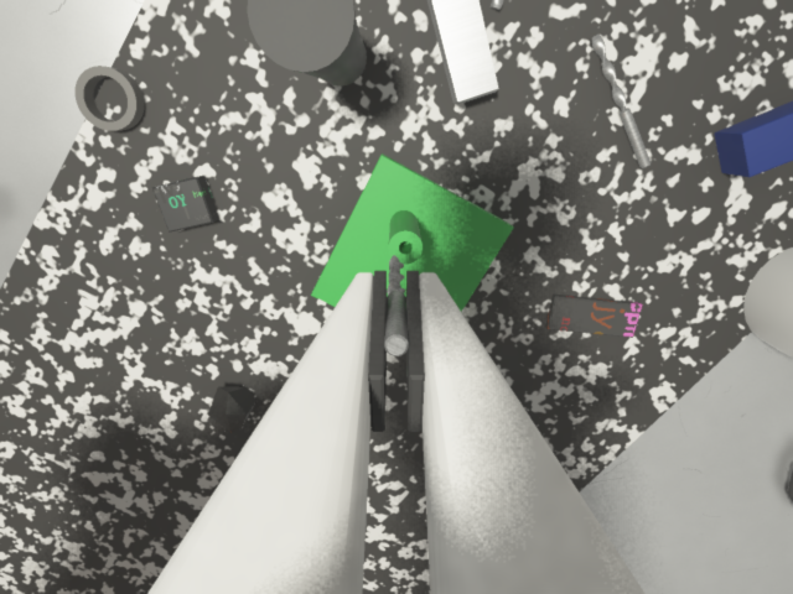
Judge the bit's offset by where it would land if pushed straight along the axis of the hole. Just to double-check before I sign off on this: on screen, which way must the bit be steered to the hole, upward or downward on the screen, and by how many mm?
Downward, 2.6 mm
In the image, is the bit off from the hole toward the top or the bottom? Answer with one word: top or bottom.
top
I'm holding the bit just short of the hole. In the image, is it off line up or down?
up
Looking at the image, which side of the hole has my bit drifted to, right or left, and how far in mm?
Left, 2.8 mm
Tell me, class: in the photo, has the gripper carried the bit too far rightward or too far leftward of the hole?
It has carried it too far leftward.
